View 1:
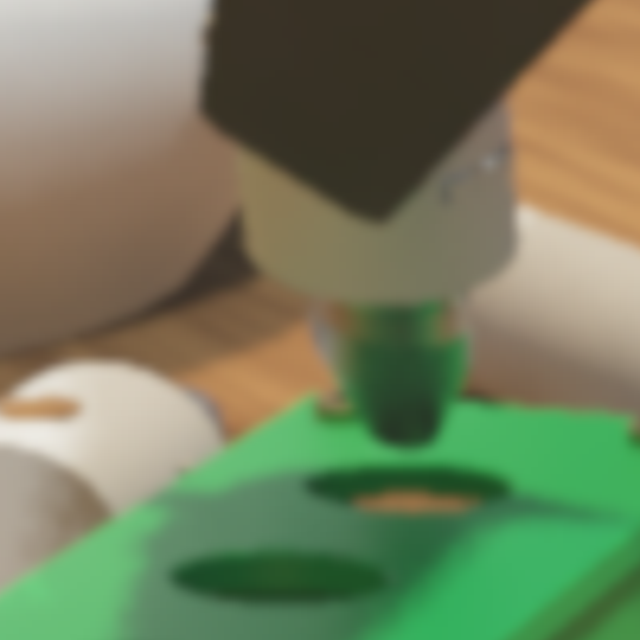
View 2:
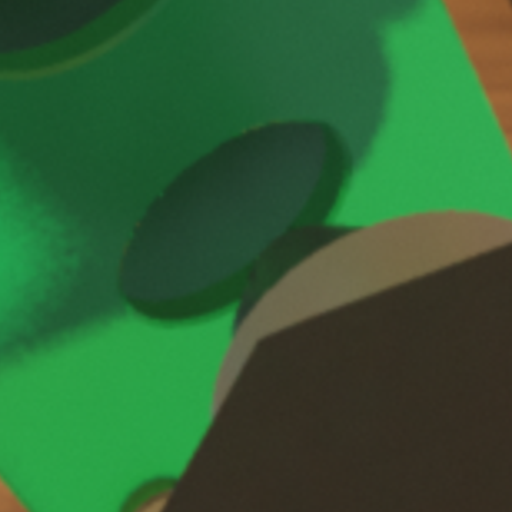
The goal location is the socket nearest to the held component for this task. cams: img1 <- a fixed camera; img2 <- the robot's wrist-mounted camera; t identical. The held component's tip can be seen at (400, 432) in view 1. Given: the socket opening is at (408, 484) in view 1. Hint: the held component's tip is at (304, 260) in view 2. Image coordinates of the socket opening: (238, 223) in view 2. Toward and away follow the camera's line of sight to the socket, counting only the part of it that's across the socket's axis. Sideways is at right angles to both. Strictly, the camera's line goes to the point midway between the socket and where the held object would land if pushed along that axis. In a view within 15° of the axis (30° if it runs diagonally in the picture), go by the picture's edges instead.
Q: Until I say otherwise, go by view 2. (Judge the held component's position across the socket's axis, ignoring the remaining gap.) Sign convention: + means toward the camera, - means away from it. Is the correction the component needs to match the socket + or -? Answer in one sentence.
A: The correction is +.
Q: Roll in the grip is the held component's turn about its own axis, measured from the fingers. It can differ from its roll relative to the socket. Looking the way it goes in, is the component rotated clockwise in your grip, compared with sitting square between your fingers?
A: Yes
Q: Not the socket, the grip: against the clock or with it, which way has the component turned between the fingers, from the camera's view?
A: with
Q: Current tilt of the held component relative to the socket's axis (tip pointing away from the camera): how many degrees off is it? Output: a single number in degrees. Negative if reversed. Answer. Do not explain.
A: 14
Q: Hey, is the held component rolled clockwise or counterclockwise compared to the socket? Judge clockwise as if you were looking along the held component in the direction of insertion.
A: clockwise
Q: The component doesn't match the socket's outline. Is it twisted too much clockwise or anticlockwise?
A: clockwise
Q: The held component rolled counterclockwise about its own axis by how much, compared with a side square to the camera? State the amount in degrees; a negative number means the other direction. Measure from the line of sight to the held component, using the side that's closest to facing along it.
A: -29
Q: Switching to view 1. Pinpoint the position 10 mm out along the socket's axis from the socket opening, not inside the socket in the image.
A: (400, 348)
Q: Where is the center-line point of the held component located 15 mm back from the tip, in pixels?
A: (382, 246)
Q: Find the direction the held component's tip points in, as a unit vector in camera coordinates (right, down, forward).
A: [0.10, 0.84, 0.53]
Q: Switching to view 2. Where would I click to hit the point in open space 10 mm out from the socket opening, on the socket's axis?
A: (325, 310)
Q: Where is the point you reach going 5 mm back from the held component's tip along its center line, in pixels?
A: (334, 293)
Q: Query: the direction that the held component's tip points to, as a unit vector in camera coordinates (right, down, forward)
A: [-0.43, -0.27, 0.86]
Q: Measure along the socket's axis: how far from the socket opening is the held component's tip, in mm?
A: 3 mm
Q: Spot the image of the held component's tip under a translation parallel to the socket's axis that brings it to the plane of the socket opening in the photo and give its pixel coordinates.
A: (279, 236)
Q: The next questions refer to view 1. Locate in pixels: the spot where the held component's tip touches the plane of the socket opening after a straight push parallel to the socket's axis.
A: (403, 471)
